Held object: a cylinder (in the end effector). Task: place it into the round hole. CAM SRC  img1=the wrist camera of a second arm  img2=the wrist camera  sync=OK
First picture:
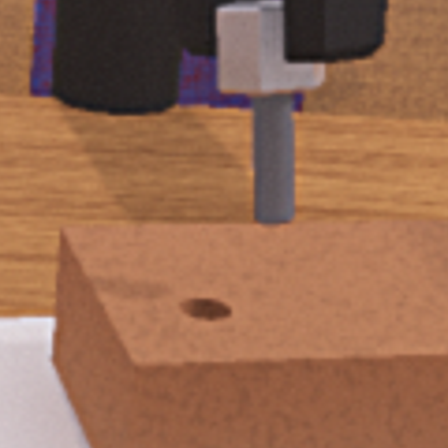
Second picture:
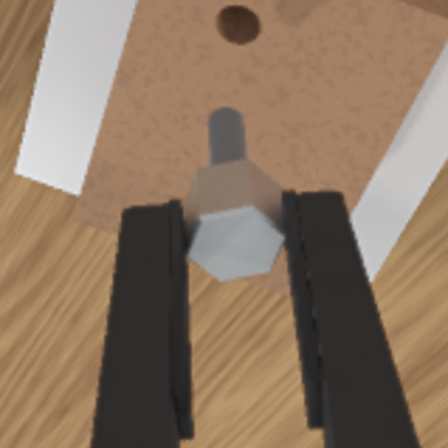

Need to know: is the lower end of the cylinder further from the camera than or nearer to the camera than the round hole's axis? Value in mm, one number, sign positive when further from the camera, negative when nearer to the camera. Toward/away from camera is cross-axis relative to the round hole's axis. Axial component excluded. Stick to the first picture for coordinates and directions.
6.3
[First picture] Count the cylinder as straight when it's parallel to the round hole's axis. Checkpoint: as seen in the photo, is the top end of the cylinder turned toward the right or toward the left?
left
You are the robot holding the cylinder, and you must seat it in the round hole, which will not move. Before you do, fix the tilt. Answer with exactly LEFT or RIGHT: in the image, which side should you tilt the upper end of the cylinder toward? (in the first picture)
RIGHT
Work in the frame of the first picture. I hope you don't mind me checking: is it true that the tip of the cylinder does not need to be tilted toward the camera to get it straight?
Yes
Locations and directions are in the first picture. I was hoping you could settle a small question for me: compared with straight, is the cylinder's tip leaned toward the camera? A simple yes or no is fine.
Yes
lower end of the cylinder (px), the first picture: (274, 222)
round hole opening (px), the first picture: (205, 309)
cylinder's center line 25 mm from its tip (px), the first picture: (271, 37)
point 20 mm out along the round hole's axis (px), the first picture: (222, 173)
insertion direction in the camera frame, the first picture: [-0.07, 0.84, 0.54]
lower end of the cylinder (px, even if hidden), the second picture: (225, 119)
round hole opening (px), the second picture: (238, 25)
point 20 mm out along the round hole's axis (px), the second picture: (213, 99)
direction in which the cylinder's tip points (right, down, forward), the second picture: [-0.05, -0.67, 0.74]
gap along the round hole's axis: 11.5 mm
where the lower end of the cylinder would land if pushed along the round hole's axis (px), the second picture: (238, 77)
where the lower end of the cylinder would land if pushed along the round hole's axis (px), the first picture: (264, 297)
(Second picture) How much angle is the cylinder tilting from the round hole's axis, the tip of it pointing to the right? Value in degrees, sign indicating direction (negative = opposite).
-13.1
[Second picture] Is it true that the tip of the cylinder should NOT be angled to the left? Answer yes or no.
yes
